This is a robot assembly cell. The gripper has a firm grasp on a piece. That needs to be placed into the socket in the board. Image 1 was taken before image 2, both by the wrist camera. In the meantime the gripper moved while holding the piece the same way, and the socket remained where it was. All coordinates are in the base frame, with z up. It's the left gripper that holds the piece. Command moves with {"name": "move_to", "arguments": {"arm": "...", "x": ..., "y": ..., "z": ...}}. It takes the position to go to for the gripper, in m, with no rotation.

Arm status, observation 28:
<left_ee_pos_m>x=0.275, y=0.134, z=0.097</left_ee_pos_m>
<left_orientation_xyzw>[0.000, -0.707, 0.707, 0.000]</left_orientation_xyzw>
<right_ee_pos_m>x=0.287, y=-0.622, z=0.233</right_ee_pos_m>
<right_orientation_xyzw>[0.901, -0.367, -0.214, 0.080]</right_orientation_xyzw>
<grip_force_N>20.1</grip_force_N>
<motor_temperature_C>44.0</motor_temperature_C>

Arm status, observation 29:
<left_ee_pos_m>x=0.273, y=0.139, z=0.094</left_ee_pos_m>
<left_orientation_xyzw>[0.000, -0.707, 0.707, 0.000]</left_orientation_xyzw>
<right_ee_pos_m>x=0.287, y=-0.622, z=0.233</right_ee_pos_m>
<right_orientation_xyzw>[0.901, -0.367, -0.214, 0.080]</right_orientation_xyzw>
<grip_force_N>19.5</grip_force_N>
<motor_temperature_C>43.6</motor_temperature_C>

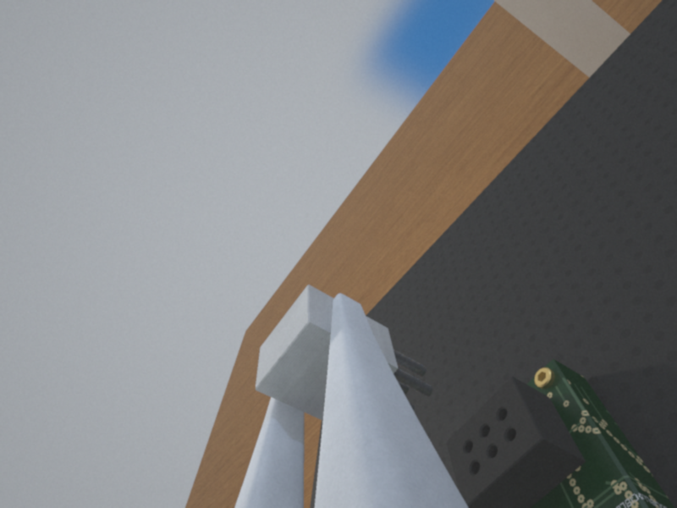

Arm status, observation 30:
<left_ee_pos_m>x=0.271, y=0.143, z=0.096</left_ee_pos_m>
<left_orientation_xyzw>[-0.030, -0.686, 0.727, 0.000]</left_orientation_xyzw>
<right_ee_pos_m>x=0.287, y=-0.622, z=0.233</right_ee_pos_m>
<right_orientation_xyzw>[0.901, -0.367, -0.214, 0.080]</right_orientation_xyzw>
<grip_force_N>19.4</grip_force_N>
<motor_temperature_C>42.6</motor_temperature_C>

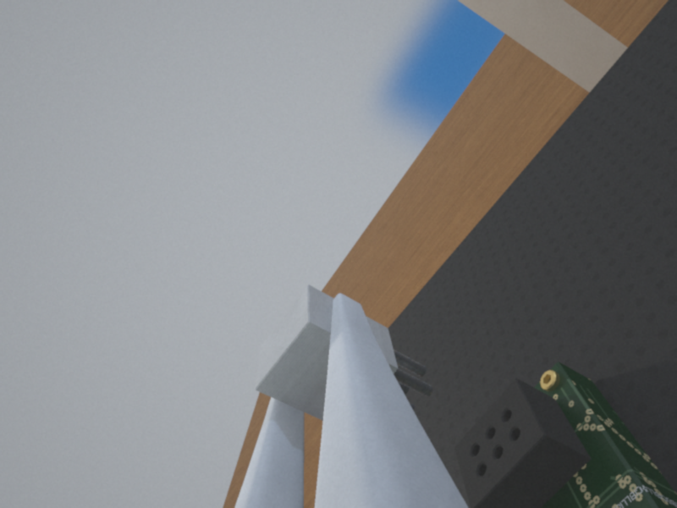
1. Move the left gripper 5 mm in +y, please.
{"name": "move_to", "arguments": {"arm": "left", "x": 0.271, "y": 0.148, "z": 0.096}}
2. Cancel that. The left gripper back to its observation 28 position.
{"name": "move_to", "arguments": {"arm": "left", "x": 0.275, "y": 0.134, "z": 0.097}}
